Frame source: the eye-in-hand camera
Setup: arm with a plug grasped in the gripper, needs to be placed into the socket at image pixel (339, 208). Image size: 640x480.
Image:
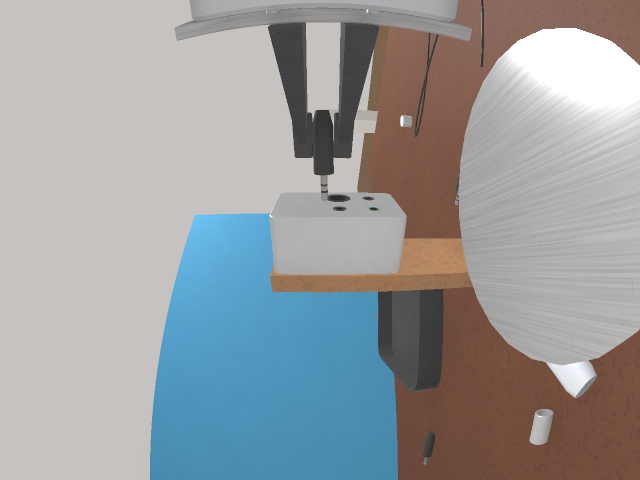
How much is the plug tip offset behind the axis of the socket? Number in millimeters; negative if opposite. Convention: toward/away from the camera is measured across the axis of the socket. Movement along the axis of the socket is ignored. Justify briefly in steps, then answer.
Tip at x=324, y=199, socket at x=339, y=208
Gap along the axis ≈ 5.8 mm
Pushed straight in, it lands at x=324, y=210
Its miss has a component of 2.0 px toward the viewer
Scale that way ≈ 0.65 px/mm
Offset = 2.0 / 0.65 = 3.1 mm
=> -3.1

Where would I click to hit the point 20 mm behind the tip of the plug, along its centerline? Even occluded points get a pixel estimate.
x=323, y=161

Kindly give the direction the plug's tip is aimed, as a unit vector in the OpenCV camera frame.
[0.03, 0.91, 0.42]

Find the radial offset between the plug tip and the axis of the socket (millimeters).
8.5
